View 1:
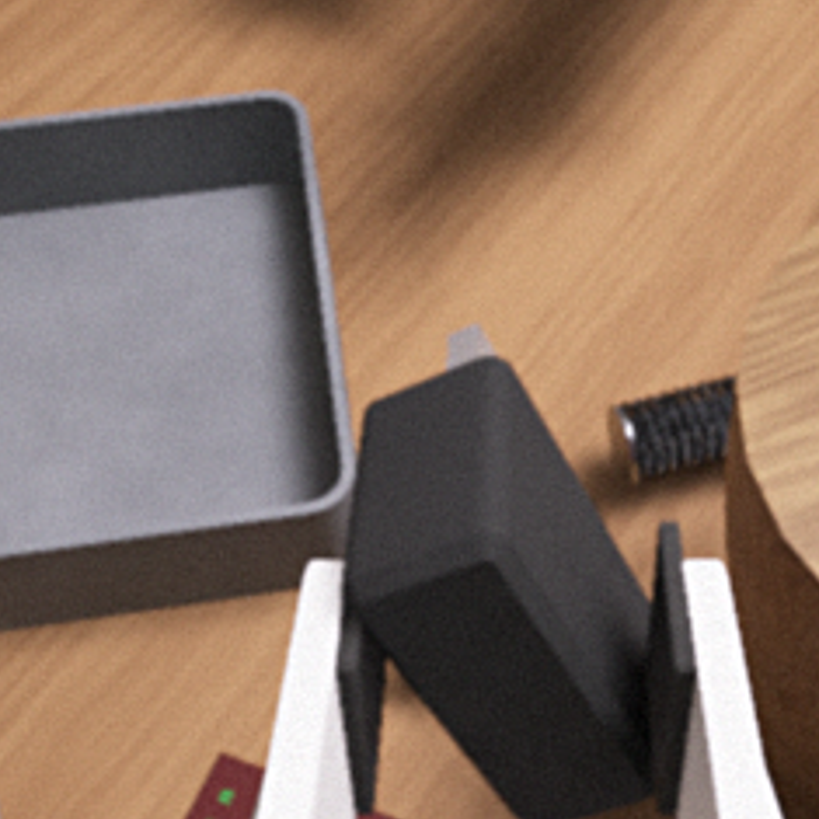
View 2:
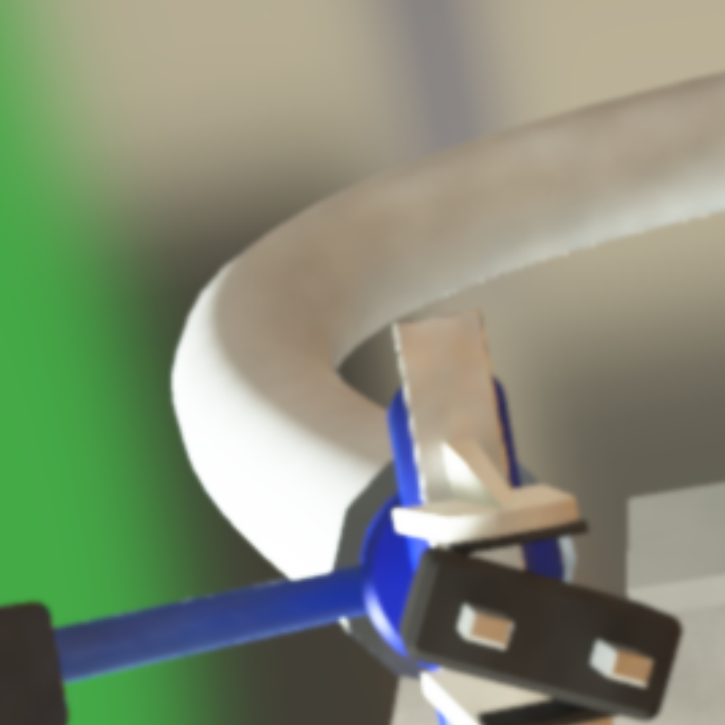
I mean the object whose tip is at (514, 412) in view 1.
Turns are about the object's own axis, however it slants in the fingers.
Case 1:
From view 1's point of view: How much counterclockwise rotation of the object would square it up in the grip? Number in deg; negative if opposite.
-26

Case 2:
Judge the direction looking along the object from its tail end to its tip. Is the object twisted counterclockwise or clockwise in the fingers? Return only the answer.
counterclockwise

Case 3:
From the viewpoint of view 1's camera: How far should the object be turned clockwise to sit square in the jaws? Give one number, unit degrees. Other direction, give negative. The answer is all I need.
26

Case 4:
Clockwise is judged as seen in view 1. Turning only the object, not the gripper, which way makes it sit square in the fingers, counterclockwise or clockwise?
clockwise
